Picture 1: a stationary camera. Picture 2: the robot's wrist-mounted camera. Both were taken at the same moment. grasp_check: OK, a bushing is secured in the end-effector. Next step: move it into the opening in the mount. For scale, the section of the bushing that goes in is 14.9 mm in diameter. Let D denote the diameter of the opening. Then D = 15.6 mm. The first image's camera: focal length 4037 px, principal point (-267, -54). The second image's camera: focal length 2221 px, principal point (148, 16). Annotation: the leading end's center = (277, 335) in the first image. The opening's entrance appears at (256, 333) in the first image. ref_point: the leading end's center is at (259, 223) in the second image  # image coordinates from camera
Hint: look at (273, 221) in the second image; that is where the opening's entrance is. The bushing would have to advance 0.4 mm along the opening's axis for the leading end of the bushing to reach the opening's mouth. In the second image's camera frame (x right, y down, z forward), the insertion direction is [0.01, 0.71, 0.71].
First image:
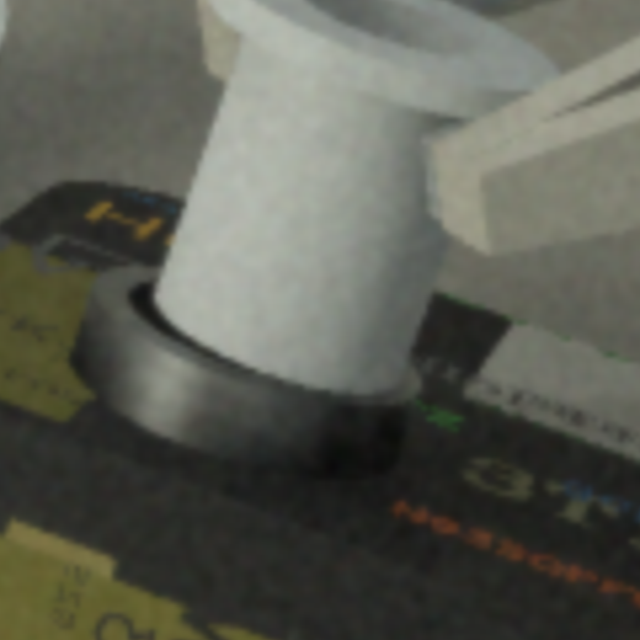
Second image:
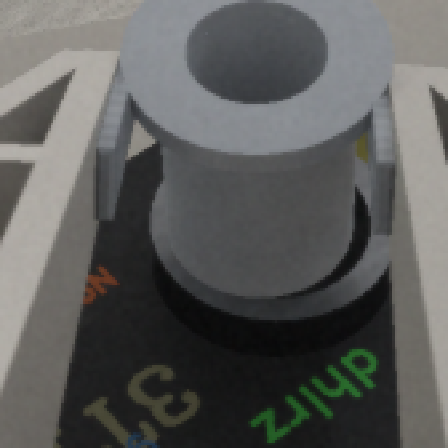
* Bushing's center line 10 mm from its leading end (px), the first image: (333, 178)
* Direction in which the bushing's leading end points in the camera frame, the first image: [-0.29, 0.92, 0.25]
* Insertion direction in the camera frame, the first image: [-0.26, 0.94, 0.23]
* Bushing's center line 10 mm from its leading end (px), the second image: (258, 140)
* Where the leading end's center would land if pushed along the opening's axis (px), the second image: (259, 226)
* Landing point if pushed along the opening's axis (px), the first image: (275, 342)
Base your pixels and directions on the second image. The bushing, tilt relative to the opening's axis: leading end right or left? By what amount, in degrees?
2° right
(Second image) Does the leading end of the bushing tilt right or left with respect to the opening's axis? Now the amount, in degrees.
2° right
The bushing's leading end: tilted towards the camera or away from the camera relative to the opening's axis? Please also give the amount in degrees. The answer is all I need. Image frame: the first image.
1° away
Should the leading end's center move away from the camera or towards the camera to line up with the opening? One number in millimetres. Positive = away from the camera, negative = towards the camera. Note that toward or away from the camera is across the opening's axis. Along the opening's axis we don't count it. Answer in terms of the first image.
0.5
